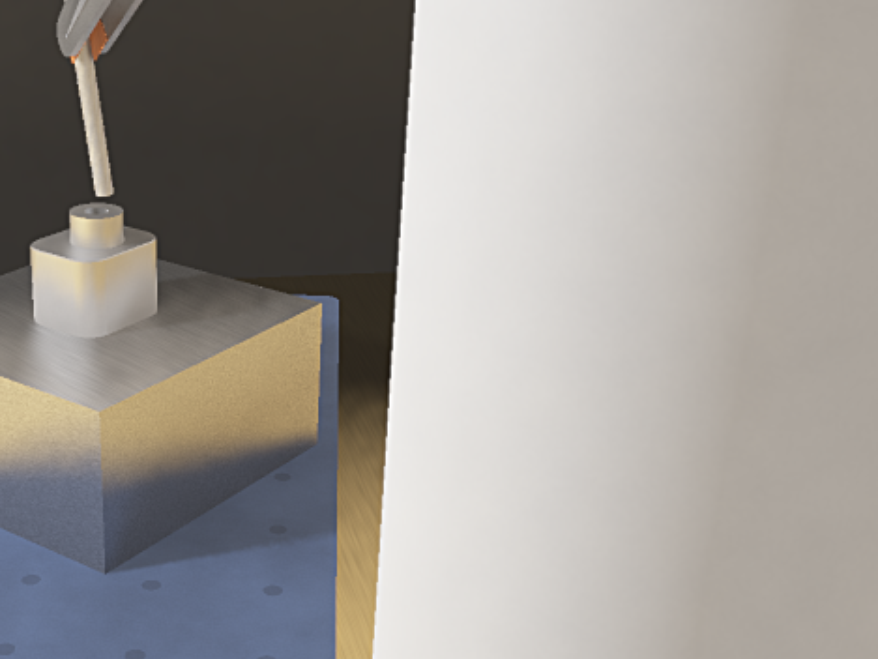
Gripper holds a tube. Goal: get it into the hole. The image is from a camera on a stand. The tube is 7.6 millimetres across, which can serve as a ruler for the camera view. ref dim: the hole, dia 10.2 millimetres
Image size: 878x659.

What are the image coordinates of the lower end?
[104, 193]
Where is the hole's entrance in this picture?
[96, 211]
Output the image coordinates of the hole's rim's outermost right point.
[108, 210]
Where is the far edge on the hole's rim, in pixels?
[96, 207]
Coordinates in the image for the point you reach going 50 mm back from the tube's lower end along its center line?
[86, 77]
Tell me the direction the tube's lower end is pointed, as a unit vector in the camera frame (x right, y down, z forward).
[0.10, 0.87, 0.48]
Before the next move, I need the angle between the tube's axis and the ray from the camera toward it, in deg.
70°
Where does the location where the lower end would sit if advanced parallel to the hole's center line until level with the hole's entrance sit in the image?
[105, 211]
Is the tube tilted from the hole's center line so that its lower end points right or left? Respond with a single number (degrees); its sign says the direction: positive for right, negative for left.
7
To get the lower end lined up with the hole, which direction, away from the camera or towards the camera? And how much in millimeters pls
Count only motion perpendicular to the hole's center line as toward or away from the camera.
Hard to tell from this view: probably between 6 mm towards and 6 mm away. A closer look or another angle would help.
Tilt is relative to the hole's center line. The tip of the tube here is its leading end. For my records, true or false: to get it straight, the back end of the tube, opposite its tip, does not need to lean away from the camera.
False
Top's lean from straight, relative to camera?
4° toward the camera.
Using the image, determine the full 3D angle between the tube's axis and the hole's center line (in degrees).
8°
